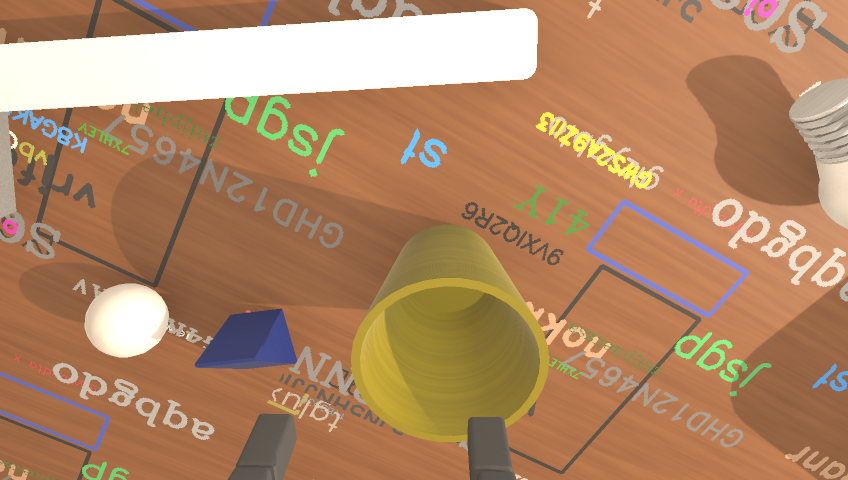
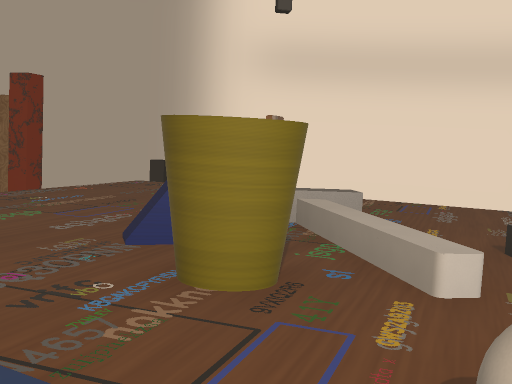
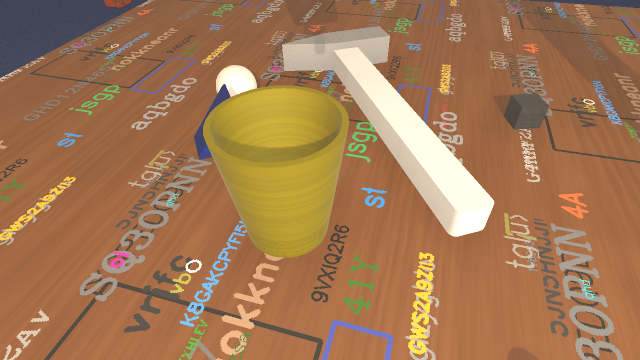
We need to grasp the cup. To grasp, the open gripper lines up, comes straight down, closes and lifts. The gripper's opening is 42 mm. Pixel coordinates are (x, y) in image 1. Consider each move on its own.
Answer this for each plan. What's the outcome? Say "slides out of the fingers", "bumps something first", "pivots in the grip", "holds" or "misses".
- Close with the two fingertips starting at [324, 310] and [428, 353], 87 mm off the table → misses
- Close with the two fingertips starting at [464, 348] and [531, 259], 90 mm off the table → misses
